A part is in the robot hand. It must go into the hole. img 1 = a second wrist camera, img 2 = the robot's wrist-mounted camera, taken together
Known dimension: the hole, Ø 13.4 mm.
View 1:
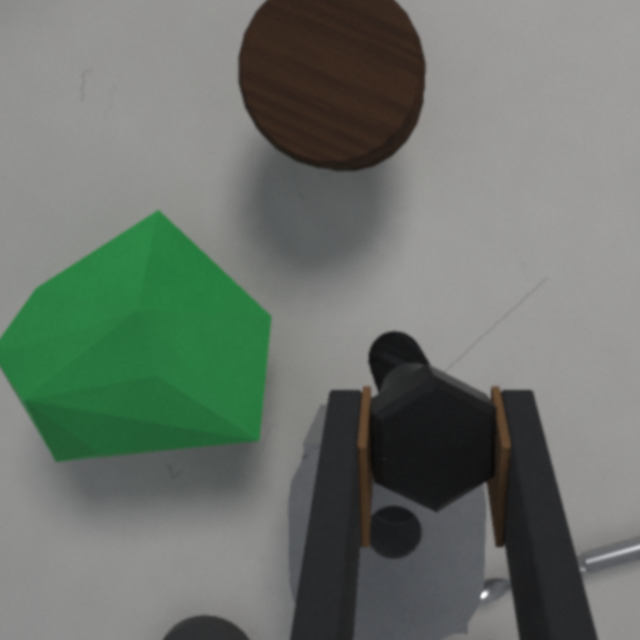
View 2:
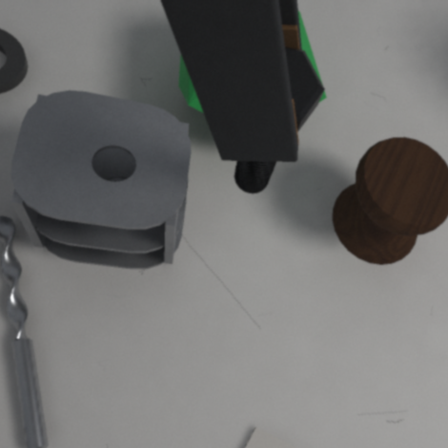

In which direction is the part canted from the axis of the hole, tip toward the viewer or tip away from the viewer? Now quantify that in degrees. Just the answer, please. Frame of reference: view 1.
toward, 1°

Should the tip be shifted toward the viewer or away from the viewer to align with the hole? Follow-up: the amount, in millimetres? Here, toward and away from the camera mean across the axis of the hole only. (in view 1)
away, 43.6 mm

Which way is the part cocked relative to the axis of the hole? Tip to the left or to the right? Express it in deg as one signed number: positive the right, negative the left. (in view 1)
-7
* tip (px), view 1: (394, 356)
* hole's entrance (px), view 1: (393, 532)
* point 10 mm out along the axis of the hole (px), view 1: (392, 550)
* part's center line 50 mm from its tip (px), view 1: (425, 423)
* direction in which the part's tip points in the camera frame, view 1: [-0.11, -0.20, 0.97]
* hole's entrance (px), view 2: (114, 163)
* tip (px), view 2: (251, 177)
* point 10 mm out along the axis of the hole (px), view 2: (111, 146)
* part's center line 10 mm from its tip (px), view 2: (255, 166)
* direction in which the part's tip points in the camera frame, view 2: [-0.28, 0.19, 0.94]
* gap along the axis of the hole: 5.7 mm
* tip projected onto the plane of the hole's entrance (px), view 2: (249, 186)
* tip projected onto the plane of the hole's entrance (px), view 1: (394, 351)
